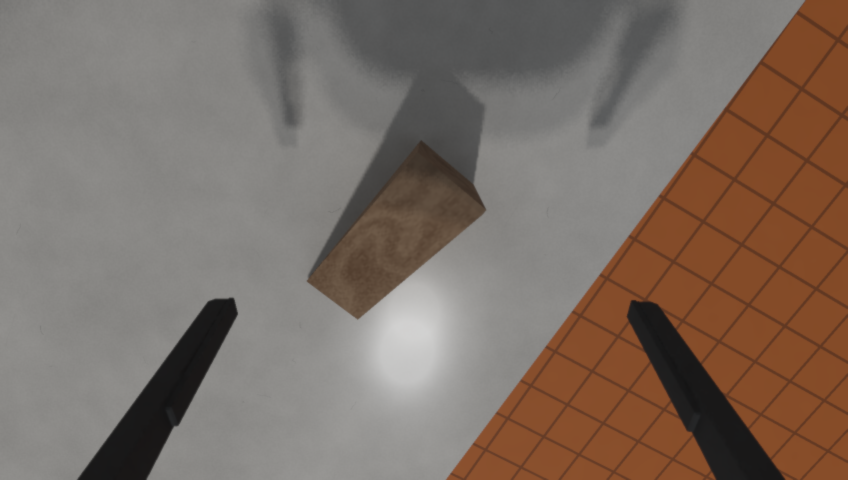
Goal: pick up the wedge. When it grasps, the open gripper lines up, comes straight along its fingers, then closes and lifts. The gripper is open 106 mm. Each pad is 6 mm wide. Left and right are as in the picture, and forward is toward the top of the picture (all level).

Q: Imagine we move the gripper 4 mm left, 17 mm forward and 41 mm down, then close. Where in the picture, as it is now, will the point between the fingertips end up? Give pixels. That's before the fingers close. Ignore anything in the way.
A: (421, 211)

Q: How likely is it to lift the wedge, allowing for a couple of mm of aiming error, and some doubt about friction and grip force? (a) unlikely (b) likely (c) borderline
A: c
